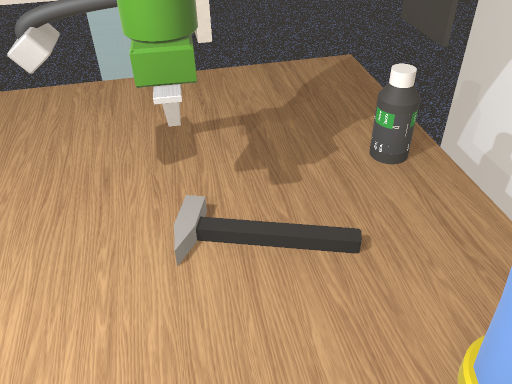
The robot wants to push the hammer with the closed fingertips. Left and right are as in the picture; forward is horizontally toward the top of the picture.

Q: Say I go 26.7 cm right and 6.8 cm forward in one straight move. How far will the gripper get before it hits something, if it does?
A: All the way
